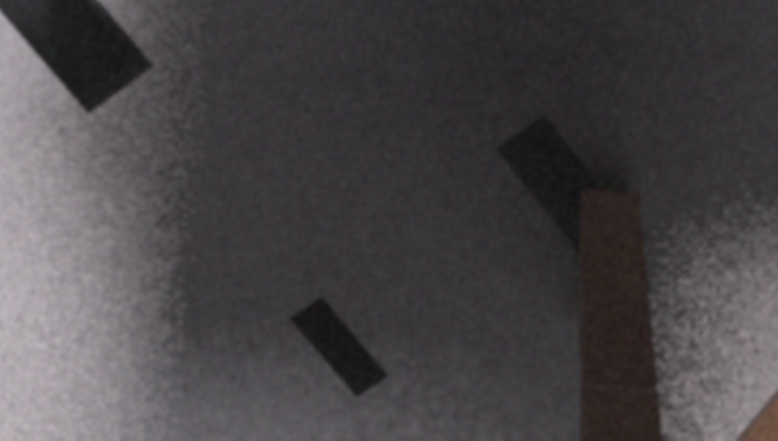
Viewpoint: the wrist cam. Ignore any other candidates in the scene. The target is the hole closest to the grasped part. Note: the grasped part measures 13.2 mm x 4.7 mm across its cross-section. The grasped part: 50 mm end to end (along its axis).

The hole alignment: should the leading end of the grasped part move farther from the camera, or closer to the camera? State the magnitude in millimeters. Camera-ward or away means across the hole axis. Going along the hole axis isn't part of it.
closer, 6.2 mm

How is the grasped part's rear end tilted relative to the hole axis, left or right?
left

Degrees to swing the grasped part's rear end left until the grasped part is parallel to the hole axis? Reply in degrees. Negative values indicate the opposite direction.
-3

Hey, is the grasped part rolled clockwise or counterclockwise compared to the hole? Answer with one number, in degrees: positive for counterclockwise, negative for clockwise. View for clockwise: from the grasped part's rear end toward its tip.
-36

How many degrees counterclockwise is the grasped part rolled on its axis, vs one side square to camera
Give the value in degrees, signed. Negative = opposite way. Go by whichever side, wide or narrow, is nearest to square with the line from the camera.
-4

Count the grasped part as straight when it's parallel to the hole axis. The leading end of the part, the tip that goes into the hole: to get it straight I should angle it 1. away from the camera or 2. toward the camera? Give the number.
1

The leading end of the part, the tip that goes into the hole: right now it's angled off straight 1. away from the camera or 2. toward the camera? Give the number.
2

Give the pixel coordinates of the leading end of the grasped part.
[608, 259]

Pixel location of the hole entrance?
[567, 192]

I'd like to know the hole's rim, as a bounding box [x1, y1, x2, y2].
[495, 114, 639, 268]

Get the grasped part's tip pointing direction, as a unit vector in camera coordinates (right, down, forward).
[0.05, -0.31, 0.95]

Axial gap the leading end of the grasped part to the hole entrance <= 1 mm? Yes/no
yes
